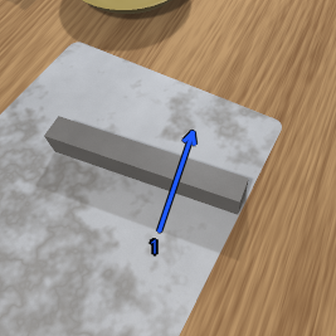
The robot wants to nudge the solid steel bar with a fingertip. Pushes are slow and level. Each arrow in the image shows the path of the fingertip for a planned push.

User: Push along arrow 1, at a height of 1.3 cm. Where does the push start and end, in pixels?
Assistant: From [159, 230] to [192, 132]

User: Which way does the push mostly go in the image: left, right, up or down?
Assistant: up

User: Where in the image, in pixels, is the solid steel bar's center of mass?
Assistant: [145, 164]

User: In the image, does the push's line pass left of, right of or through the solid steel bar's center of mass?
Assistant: Right of it

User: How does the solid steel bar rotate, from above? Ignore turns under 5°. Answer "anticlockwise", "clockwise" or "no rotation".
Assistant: anticlockwise
